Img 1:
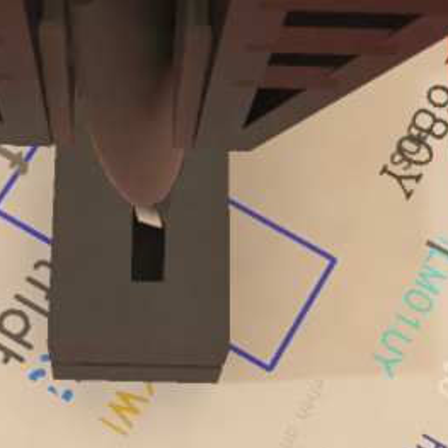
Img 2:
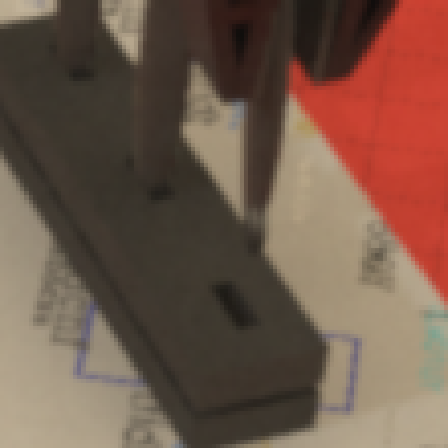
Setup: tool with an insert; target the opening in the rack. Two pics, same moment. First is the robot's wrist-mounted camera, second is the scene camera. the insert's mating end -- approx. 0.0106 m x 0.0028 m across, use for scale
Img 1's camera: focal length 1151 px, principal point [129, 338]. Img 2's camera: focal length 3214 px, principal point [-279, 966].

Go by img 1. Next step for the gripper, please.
Tilt the insert's rear end 6 degrees right and 8 degrees away from the camera, pivoting on its tip. Twist it 18 degrees counterclockwise, as seen from its rear end. Shift the insert 2 mm left and 1 mm toward the camera. Then slide it straight in.

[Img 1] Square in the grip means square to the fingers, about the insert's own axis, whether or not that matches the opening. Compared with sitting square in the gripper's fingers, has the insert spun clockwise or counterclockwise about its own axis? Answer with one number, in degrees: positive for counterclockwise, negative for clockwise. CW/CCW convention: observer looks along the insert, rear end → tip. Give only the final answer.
-18
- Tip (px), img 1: [167, 190]
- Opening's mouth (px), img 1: [148, 237]
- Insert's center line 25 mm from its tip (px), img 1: [149, 119]
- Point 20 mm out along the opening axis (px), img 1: [154, 172]
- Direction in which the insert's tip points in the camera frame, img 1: [0.10, 0.15, 0.98]
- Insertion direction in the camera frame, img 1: [-0.02, 0.28, 0.96]
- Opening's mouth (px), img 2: [235, 304]
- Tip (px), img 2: [252, 238]
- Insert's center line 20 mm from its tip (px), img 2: [260, 151]
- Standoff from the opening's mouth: 13 mm
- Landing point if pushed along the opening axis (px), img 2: [242, 298]
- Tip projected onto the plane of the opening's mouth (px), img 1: [162, 229]

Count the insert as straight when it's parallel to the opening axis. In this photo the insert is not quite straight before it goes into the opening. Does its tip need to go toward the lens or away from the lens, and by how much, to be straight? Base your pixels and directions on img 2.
Toward the lens, 10°
